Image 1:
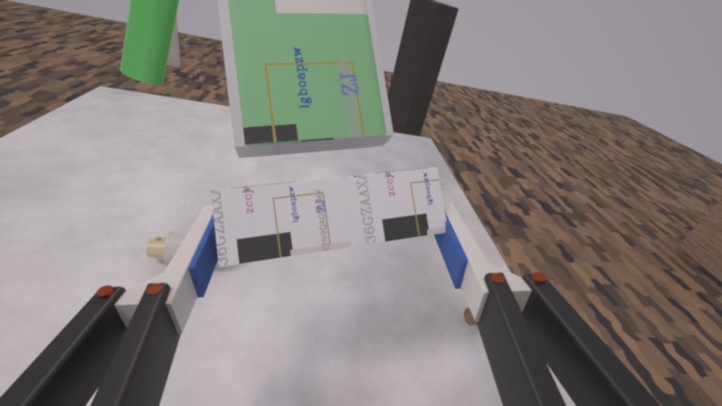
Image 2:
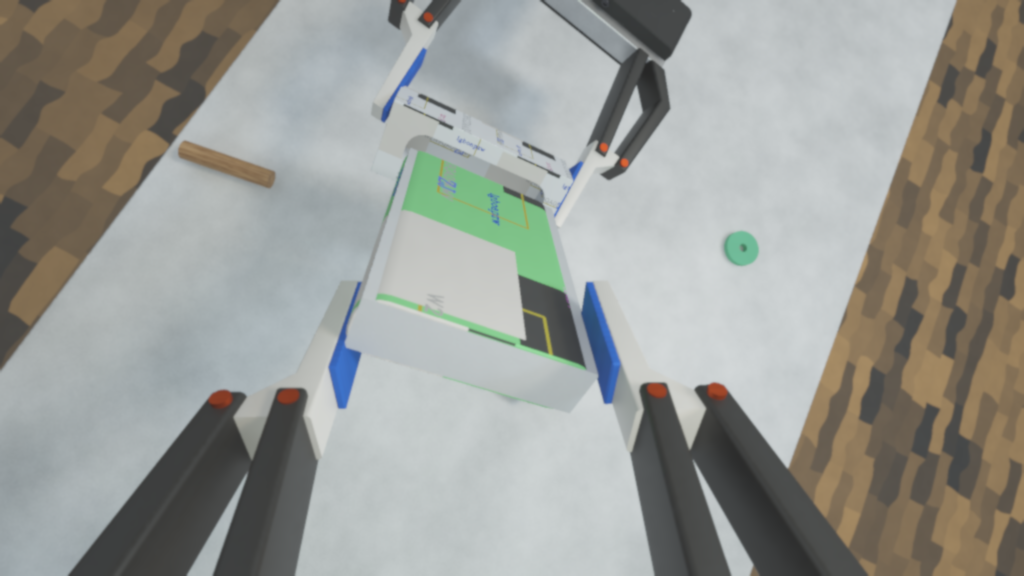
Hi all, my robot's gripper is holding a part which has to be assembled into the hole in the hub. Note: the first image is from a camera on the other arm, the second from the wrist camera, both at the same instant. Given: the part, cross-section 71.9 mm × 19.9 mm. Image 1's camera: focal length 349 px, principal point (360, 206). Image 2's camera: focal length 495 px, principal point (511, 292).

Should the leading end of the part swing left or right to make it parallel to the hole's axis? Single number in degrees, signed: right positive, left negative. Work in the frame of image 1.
0
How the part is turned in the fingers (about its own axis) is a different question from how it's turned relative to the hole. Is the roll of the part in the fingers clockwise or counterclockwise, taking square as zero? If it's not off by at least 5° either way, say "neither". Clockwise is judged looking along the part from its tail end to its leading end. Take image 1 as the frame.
clockwise
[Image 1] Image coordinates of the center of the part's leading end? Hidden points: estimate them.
(317, 146)
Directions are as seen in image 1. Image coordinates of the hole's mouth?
(323, 186)
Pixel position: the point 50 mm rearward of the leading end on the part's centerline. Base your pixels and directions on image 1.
(303, 45)
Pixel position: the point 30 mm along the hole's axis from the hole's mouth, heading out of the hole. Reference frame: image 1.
(314, 124)
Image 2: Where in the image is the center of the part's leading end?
(475, 195)
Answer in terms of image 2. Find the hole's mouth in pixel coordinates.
(475, 179)
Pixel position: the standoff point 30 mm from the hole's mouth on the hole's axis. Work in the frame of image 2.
(475, 205)
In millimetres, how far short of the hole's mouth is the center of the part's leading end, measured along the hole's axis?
19 mm
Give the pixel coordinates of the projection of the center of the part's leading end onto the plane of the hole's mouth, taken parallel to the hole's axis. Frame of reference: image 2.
(475, 179)
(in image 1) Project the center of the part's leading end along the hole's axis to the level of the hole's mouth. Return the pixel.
(323, 186)
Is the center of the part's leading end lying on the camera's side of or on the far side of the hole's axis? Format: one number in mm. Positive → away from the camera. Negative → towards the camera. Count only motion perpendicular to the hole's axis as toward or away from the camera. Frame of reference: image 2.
0
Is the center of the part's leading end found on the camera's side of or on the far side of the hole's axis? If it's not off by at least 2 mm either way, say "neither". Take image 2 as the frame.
neither
